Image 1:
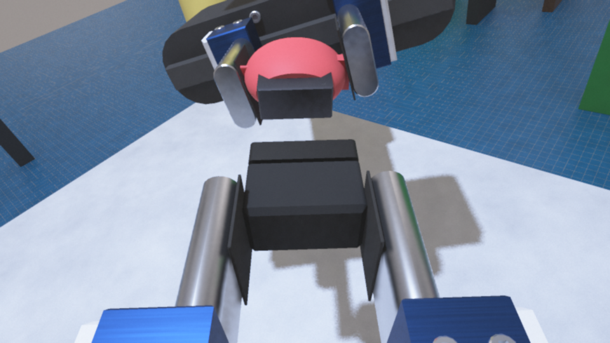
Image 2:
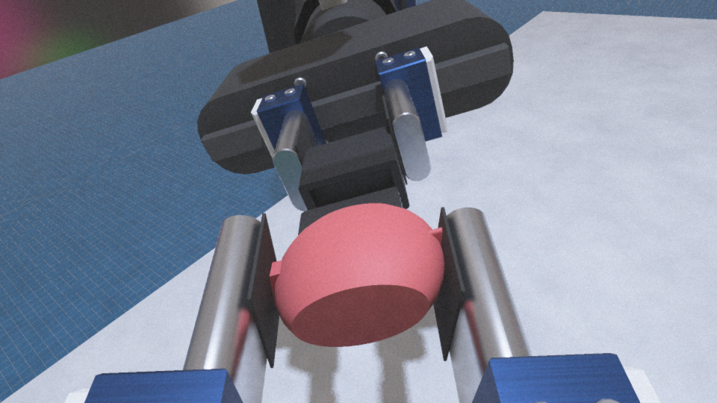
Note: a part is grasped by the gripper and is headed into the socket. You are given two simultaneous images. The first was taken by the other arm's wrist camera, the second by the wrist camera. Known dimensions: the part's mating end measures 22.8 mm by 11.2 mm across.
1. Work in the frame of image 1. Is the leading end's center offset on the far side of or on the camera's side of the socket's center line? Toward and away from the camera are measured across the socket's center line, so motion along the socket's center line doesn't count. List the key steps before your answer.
Image 1: leading end at (295, 104), socket at (303, 163)
Image 2: leading end at (355, 217), socket at (354, 197)
Let g be the gap along the axis, d the offset away from image 1's camera, and s the offset to the right in image 1
s ≈ -1.9 mm
In image 1 it looks 17.9 mm out along the axis: 0.68 g - 0.73 d - 0.01 s = 17.9
In image 2 it looks 4.6 mm out along the axis: 0.54 g + 0.81 d + 0.24 s = 4.6
Solving: g = 19.2 mm, d = -6.6 mm
Final answer: Camera's side
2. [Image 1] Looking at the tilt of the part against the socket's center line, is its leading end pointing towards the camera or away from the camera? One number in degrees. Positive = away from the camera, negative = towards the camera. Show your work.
Leading end at (295, 104)
30 mm back along its center line: (295, 57)
If it were straight, that would be at (295, 57)
The difference has a component of 0.0 px towards the camera
At about 2.57 px/mm, that's 0.0 / 2.57 = 0.0 mm
Its tail end leans asin(0.0 / 30) = 0° that way
Final answer: 0
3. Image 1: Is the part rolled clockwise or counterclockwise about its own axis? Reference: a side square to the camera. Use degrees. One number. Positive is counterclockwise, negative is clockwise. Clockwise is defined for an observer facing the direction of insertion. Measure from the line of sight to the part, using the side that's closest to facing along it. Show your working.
Across its leading end, its midline runs from (260, 105) to (331, 103)
Square to the camera, that would run from (260, 105) to (331, 104)
So it's rolled about 1° clockwise
Final answer: -1
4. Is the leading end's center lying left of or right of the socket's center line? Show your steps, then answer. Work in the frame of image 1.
Leading end at (295, 104), socket at (303, 163)
Gap along the axis ≈ 19.2 mm
Pushed straight in, it lands at (296, 145)
Its miss has a component of 7.0 px left
Scale that way ≈ 3.64 px/mm
Offset = 7.0 / 3.64 = 1.9 mm
Final answer: Left
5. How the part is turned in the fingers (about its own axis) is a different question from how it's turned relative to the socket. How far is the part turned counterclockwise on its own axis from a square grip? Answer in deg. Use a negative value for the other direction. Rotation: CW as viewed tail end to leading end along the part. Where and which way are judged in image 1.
16
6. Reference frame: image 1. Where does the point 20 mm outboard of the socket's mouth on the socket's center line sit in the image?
(302, 120)
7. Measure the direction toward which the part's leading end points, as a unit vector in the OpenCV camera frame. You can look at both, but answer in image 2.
[-0.03, -0.55, 0.83]
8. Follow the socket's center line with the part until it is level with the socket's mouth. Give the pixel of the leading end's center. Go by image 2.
(354, 176)
